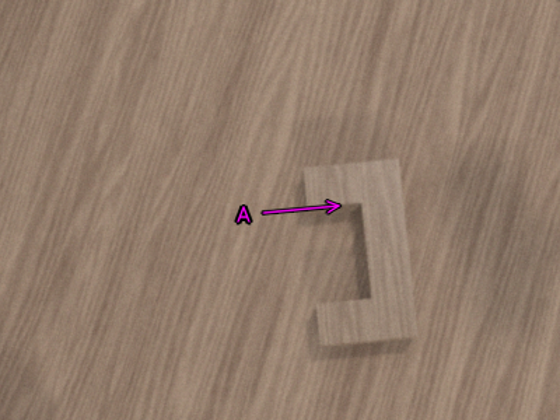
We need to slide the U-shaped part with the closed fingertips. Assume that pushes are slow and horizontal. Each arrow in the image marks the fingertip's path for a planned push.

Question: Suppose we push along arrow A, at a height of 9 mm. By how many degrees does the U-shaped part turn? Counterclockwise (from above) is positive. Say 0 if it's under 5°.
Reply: -21
